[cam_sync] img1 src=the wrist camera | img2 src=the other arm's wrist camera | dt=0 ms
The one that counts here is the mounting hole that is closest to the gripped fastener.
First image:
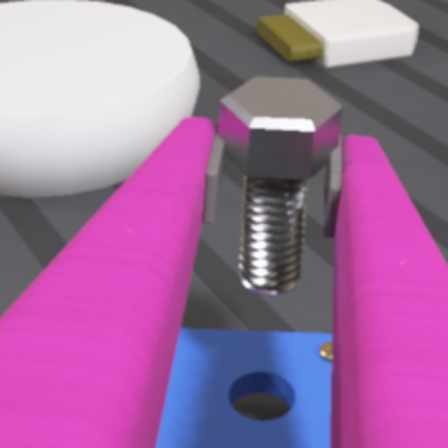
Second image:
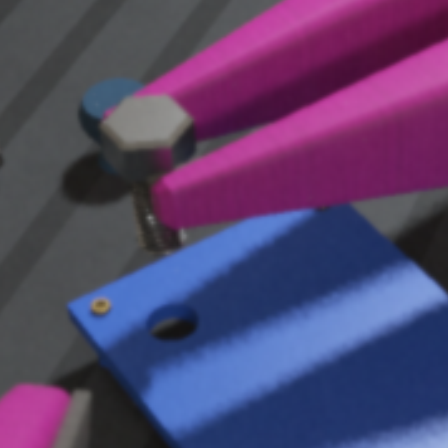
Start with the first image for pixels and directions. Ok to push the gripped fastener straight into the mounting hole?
Yes. It's lined up and straight, so push it straight in.
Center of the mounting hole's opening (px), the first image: (262, 395)
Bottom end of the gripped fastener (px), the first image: (269, 277)
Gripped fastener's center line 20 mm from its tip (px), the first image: (277, 167)
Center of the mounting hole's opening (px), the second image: (172, 322)
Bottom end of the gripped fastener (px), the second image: (161, 240)
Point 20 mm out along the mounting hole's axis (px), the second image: (164, 254)
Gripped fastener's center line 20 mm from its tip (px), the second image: (152, 165)
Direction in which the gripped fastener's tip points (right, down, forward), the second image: [0.04, 0.72, 0.69]
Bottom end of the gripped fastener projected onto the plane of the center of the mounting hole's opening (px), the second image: (172, 321)
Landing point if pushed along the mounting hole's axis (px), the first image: (262, 395)
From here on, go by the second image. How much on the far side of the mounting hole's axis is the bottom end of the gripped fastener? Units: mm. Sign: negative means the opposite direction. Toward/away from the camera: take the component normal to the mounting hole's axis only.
0.1
